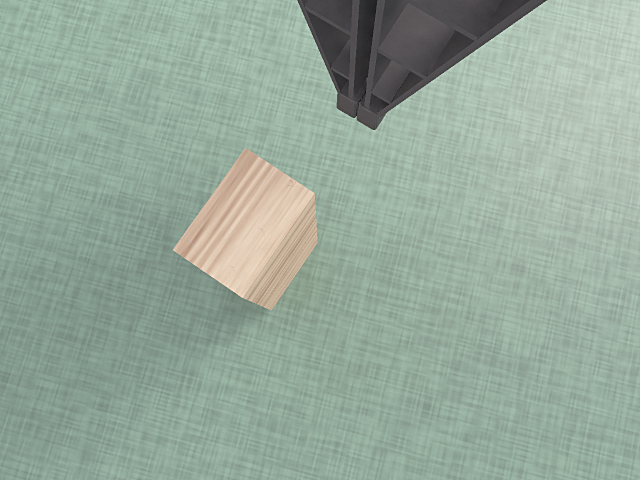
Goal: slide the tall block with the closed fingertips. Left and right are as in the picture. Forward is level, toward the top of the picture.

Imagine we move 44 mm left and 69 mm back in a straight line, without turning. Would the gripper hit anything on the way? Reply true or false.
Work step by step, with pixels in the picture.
Path of the gripper's tip: (368, 99) to (236, 298)
Height above the table: 81 mm to 81 mm
After 34 mm, a finger hits the tall block at (282, 179).
Answer: true
